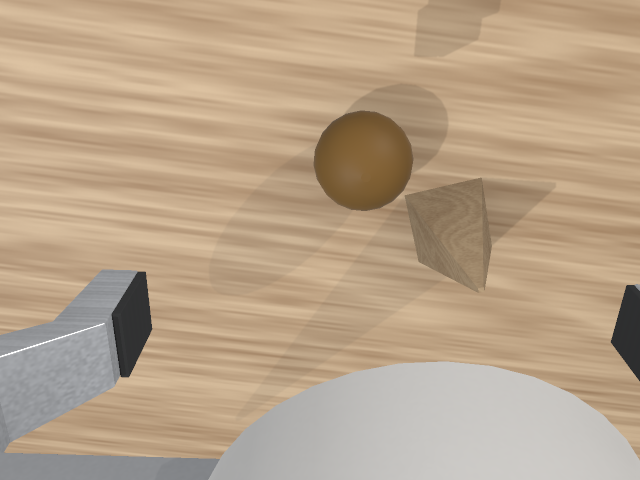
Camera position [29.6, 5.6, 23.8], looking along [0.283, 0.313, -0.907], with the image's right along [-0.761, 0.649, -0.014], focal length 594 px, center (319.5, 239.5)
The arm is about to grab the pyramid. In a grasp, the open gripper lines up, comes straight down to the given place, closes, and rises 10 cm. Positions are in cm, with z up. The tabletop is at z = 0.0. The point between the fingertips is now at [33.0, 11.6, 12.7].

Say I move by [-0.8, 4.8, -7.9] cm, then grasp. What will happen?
It's held firmly, and lifts cleanly.

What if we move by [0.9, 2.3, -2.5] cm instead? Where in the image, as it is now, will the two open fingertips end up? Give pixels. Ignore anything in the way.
[214, 329] and [588, 340]

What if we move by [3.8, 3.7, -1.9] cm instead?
[172, 427] and [530, 438]
